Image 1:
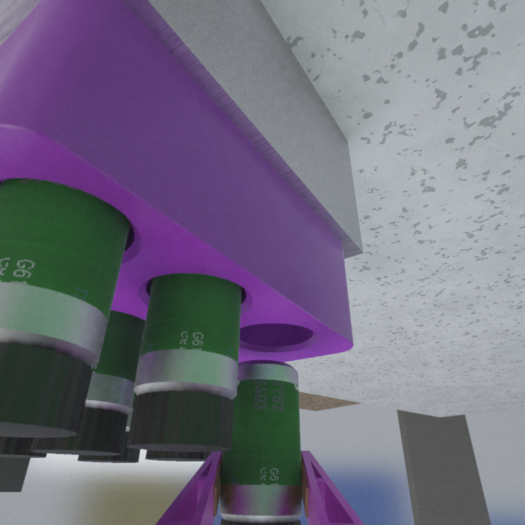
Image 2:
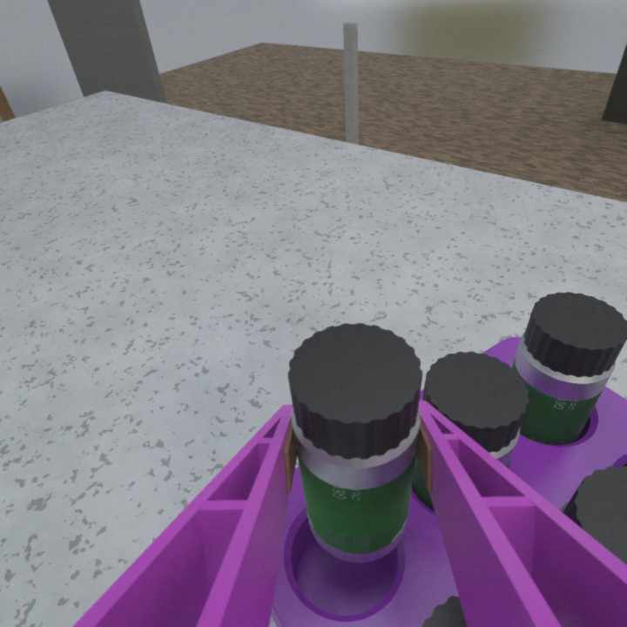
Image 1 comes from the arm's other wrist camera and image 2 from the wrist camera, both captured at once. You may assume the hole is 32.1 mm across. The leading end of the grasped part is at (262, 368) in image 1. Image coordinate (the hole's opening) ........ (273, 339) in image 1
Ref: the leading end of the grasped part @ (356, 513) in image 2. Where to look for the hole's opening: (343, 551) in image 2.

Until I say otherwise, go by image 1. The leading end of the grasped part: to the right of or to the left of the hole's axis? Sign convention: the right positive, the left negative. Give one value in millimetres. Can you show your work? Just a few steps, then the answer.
Leading end at (262, 368), hole at (273, 339)
Gap along the axis ≈ 10.1 mm
Pushed straight in, it lands at (263, 344)
Its miss has a component of 10.7 px to the left
Scale that way ≈ 2.42 px/mm
Offset = 10.7 / 2.42 = 4.4 mm
Answer: -4.4
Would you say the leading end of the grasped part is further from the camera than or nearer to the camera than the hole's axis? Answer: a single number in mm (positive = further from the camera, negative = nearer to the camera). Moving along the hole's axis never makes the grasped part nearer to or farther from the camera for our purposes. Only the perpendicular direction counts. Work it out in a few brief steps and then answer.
Image 1: leading end at (262, 368), hole at (273, 339)
Image 2: leading end at (356, 513), hole at (343, 551)
Let g be the gap along the axis, d the offset away from image 1's camera, and s the offset to the right in image 1
s ≈ -4.4 mm
In image 1 it looks 11.6 mm out along the axis: 0.95 g + 0.32 d = 11.6
In image 2 it looks 9.6 mm out along the axis: 0.37 g + 0.93 d + 0.03 s = 9.6
Solving: g = 10.0 mm, d = 6.5 mm
Answer: 6.5
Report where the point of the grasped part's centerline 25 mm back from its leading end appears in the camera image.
(261, 435)
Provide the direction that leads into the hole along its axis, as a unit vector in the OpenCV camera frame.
[0.01, -0.87, 0.50]
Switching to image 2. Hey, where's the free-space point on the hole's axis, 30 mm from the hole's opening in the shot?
(340, 502)
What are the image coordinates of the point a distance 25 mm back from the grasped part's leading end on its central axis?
(356, 468)
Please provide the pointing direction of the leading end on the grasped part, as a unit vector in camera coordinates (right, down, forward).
[0.07, 0.75, 0.65]
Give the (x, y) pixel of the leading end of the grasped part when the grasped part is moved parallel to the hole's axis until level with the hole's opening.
(357, 529)
